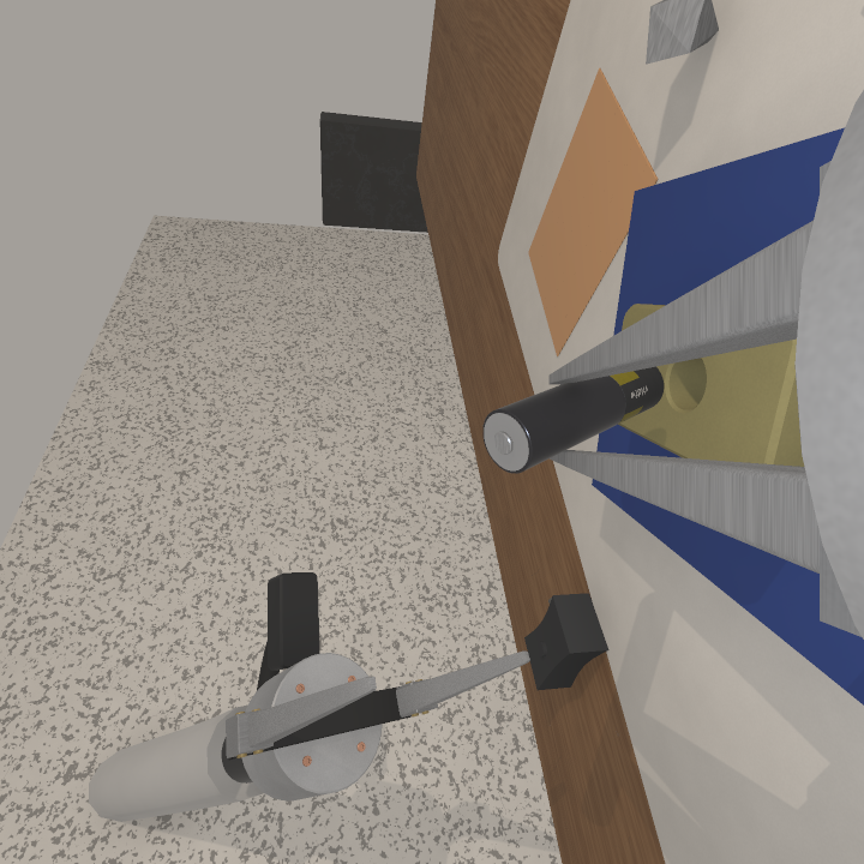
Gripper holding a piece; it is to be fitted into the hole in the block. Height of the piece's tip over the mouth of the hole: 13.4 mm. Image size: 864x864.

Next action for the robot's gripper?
Swing the piece's back end 15° toward the top of the picture and 27° away from the viewer, pivoting on its tip. Shift the piece 1.0 mm toward the top of the picture and 5.2 mm toward the viewer. Then guide it straight in.

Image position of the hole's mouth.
(684, 381)

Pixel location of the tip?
(638, 383)

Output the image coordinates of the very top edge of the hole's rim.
(686, 352)

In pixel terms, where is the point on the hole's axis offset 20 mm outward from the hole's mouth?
(629, 380)

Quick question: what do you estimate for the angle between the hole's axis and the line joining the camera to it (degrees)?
54

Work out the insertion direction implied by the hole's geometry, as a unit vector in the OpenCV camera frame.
[0.98, 0.00, 0.18]

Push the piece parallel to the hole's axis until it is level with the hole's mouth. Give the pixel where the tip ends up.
(674, 384)

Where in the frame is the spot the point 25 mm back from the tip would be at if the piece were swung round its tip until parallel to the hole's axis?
(570, 382)
